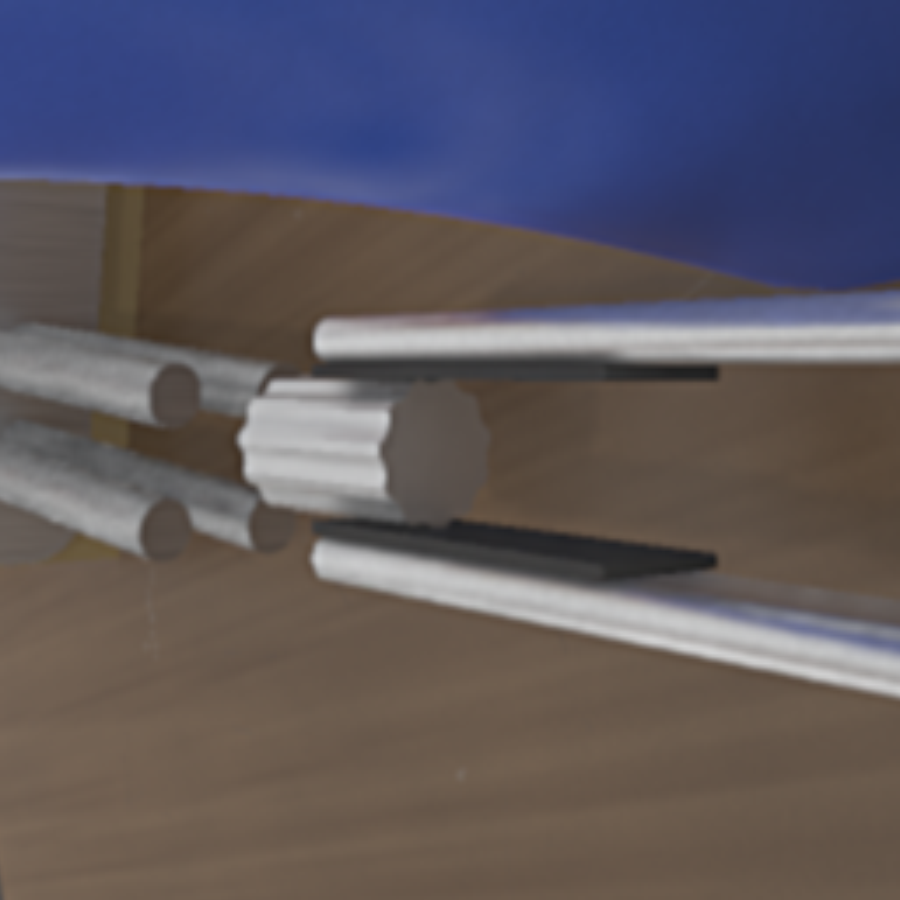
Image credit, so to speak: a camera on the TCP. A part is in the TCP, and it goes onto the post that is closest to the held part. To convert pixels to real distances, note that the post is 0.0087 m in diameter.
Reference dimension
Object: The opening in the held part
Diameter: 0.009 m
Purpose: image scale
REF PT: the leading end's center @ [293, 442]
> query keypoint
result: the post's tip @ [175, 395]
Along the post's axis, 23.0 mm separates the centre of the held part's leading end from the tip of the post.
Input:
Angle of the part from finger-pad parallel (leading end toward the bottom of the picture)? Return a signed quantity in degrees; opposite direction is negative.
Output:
0
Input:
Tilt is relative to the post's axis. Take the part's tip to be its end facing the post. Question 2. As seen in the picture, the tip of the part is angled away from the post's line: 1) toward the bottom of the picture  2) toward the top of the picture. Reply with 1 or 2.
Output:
1
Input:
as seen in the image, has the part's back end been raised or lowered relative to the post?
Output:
it's been raised.
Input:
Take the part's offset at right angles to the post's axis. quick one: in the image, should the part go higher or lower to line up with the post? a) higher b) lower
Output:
a
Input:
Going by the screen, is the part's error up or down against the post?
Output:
The error is down on the screen.
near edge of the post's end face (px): [148, 389]
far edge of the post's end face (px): [201, 401]
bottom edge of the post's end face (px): [168, 427]
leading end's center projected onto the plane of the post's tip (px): [171, 414]
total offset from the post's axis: 2.5 mm
